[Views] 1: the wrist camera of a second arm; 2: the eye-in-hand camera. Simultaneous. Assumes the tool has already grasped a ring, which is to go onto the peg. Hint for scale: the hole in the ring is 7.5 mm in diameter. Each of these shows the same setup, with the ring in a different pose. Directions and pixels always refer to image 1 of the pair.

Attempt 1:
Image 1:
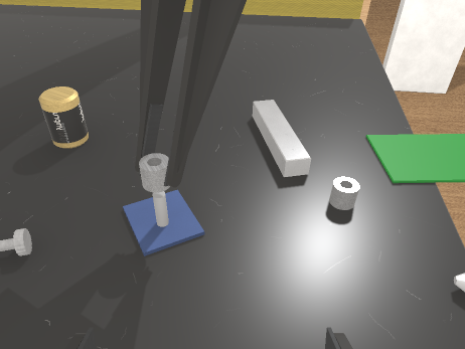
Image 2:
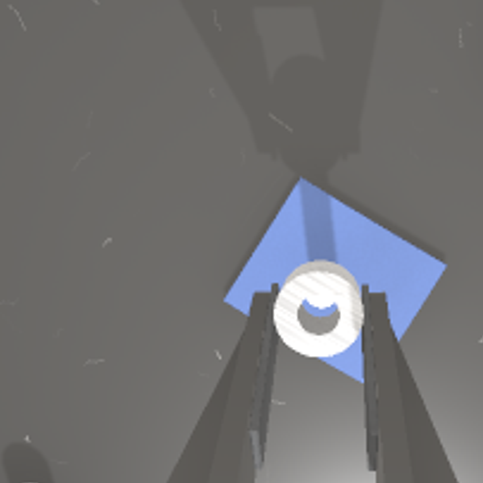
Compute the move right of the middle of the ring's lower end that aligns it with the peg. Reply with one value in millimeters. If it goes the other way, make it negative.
0.0

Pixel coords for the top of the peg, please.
(158, 194)

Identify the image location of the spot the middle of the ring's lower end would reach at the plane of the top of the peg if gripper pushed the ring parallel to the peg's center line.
(158, 194)

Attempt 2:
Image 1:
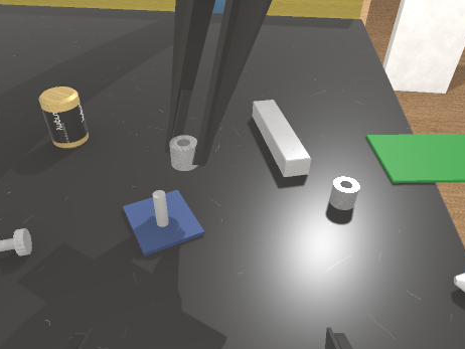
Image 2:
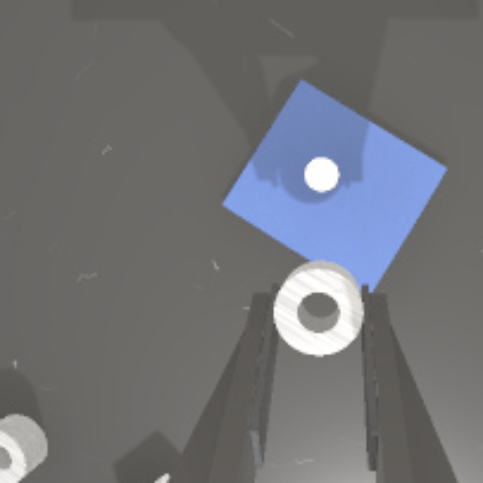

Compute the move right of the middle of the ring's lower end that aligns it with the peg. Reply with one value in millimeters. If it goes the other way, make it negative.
-16.5

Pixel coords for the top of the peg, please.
(158, 194)

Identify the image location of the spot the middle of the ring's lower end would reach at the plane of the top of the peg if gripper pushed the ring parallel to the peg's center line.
(185, 170)

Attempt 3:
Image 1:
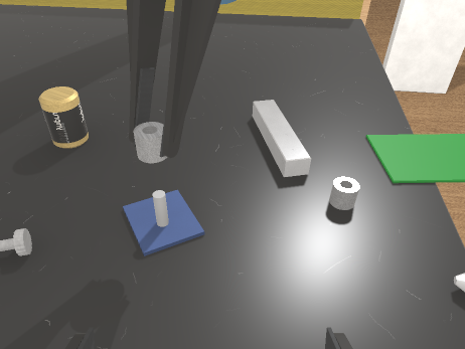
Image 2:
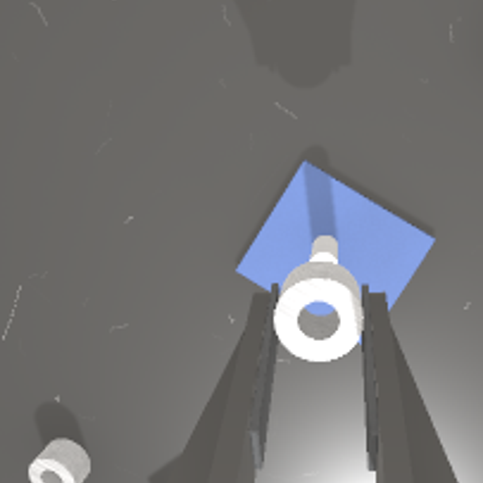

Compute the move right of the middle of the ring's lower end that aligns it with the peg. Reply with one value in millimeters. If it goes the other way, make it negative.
0.0

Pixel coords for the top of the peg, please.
(158, 194)

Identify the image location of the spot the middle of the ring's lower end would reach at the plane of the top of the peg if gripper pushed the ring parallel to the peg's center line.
(158, 194)

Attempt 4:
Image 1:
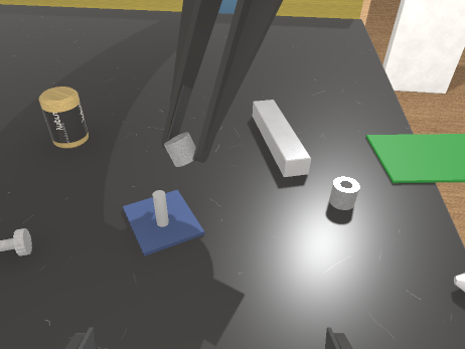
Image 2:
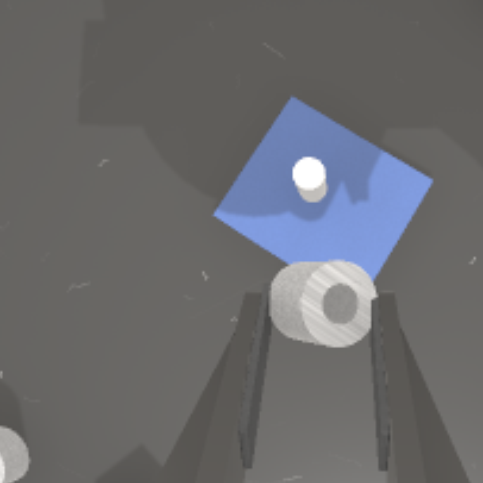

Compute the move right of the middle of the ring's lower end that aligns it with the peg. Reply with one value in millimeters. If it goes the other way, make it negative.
-18.1

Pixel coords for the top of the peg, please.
(158, 194)

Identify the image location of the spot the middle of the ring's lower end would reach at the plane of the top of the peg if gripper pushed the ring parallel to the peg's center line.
(188, 169)
